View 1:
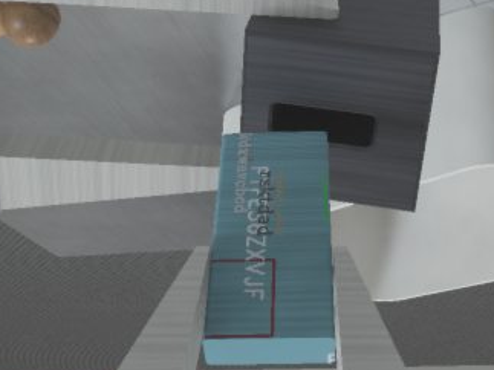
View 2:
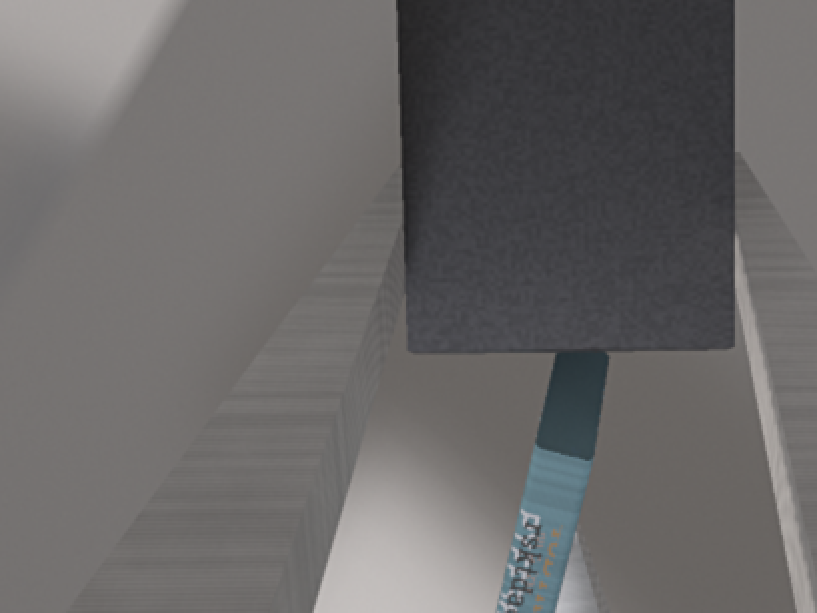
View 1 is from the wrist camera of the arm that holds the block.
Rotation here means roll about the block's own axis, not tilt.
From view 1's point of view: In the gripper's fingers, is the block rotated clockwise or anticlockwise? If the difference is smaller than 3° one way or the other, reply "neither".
neither
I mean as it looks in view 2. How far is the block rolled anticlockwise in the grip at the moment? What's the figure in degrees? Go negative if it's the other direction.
-2
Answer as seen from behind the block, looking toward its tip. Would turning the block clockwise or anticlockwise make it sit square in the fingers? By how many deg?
2° clockwise
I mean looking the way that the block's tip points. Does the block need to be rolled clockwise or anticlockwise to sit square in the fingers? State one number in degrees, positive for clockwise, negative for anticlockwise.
2
